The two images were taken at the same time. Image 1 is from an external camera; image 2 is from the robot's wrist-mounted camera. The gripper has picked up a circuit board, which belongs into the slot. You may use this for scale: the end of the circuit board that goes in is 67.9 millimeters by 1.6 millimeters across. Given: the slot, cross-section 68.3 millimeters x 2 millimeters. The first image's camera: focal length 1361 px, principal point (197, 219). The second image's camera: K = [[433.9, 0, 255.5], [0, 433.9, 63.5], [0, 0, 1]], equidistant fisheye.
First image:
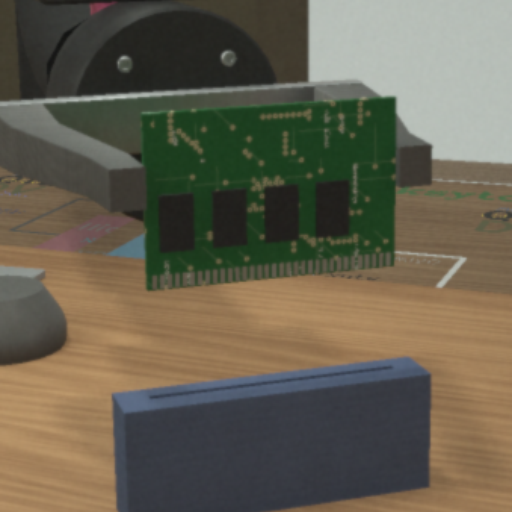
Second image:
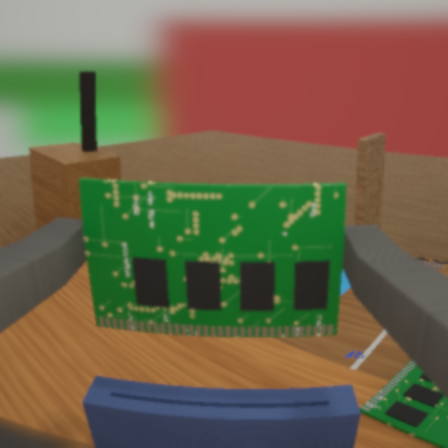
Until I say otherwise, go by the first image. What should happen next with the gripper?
It's lined up and straight, so slide it straight in.
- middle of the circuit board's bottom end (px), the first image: (273, 277)
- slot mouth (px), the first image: (274, 382)
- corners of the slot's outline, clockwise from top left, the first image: (152, 395), (388, 366), (391, 368), (153, 398)
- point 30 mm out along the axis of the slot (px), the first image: (273, 273)
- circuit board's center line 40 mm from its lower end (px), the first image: (271, 126)
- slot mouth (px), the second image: (217, 404)
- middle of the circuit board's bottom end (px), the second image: (214, 335)
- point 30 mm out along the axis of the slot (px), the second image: (213, 332)
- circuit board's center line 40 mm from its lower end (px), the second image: (209, 205)
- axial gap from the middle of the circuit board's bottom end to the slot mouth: 29 mm
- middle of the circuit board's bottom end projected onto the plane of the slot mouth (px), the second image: (217, 405)
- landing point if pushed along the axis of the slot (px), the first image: (274, 381)

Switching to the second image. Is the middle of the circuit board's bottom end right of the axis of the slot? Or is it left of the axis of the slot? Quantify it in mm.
0 mm

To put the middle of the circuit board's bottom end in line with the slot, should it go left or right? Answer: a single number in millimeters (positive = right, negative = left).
0
